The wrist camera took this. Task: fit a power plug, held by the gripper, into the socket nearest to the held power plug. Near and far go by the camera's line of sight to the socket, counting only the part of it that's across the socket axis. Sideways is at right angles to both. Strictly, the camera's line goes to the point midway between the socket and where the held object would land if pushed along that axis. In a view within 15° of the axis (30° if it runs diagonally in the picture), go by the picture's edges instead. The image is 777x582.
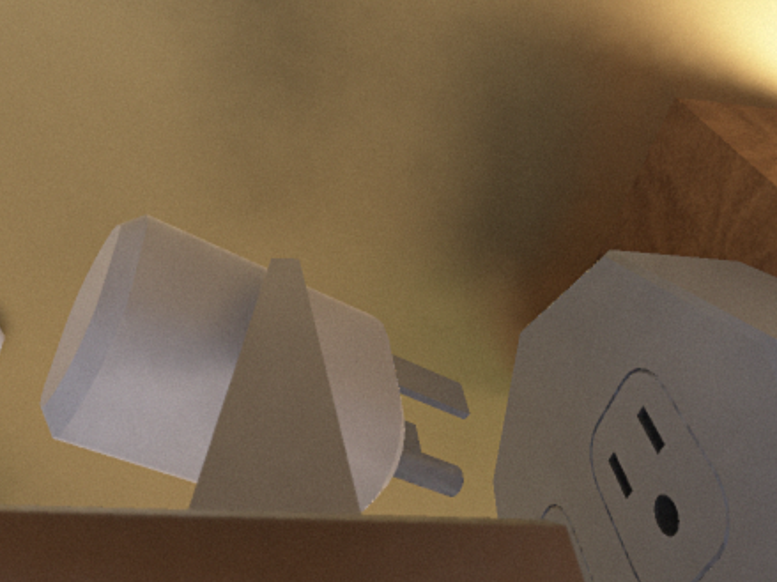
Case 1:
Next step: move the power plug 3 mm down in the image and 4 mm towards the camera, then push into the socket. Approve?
Not yet. Tilt the power plug's back end 13 deg down in the image and 21 deg away from the camera, pivoting on its tip. Then make that move, and guide it straight in.

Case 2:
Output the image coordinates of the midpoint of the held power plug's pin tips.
(447, 449)

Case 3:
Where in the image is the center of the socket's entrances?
(648, 480)

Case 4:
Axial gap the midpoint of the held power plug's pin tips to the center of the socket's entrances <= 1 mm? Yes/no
no

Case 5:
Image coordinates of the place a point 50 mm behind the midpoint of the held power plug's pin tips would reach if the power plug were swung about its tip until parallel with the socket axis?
(141, 432)

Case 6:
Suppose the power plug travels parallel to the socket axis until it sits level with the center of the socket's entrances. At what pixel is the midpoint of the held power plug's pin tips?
(632, 459)

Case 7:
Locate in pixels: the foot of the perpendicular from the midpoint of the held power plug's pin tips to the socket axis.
(455, 470)
